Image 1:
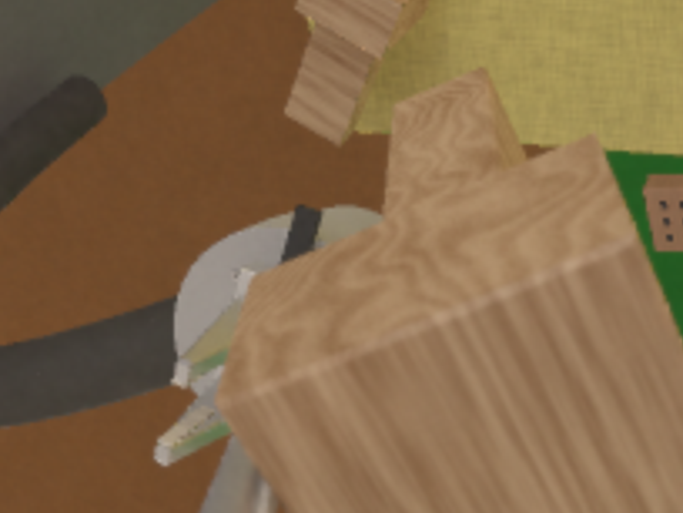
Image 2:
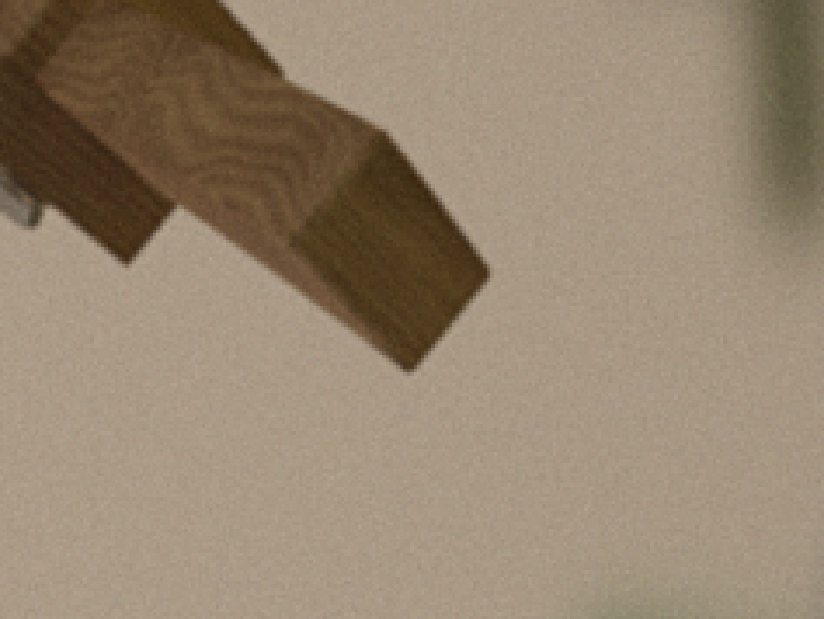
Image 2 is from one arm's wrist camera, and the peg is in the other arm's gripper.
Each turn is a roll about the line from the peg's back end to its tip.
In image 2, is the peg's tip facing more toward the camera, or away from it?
toward
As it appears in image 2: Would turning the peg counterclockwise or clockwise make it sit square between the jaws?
counterclockwise
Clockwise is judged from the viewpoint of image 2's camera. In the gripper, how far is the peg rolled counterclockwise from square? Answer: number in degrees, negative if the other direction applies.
-19
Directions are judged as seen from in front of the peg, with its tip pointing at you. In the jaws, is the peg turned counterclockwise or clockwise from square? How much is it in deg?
19° clockwise
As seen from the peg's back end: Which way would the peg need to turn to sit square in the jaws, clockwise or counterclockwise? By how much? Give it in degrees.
19° clockwise
